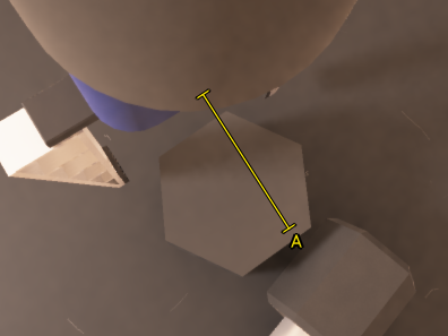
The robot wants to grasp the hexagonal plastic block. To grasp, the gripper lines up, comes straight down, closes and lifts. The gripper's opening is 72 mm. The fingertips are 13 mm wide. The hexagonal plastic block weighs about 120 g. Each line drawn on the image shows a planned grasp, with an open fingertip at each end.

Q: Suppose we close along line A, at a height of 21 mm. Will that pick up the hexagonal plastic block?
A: No.
